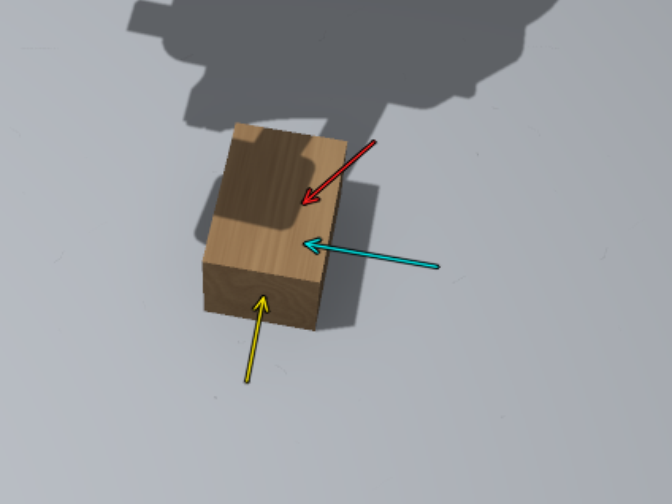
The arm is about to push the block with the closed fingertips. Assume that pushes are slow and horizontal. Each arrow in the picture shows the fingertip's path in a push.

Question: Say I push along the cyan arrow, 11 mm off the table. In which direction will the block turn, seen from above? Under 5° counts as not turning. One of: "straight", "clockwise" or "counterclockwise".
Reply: straight
